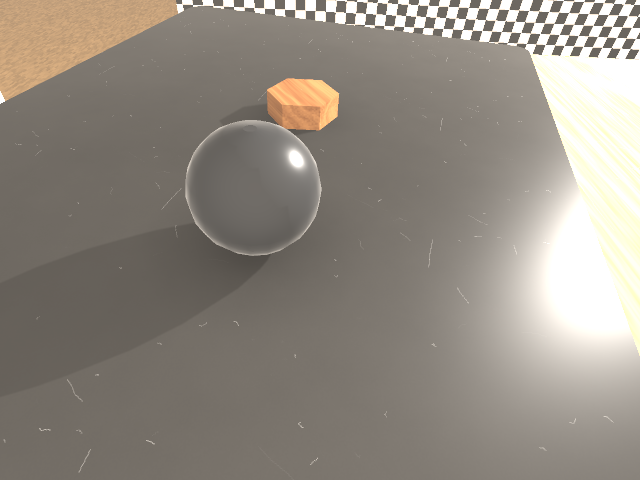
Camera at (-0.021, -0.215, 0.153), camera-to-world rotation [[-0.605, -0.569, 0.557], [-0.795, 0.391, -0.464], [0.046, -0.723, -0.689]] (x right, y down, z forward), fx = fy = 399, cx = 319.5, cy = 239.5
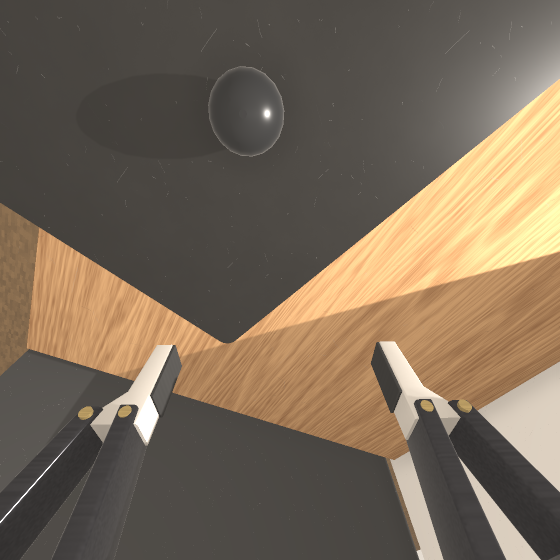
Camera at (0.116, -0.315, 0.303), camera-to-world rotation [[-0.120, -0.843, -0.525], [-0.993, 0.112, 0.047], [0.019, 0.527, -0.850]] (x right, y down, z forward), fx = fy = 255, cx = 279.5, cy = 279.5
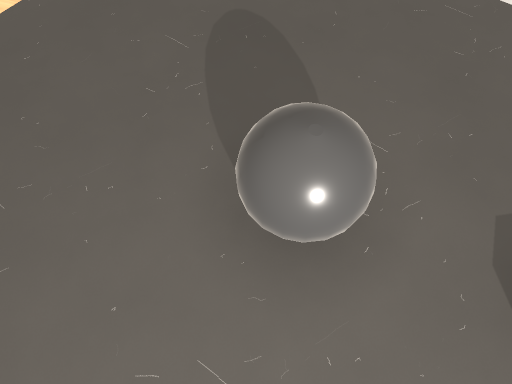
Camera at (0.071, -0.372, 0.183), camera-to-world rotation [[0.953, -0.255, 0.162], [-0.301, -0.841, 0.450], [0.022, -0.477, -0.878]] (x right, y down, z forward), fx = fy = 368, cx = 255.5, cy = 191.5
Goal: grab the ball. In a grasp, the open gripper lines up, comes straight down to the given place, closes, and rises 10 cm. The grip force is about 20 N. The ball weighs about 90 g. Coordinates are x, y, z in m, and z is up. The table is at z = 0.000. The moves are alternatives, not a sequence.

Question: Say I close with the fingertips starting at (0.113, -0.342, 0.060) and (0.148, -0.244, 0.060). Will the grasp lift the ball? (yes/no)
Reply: no

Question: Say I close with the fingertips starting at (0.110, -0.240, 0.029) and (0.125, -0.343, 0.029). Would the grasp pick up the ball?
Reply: Yes
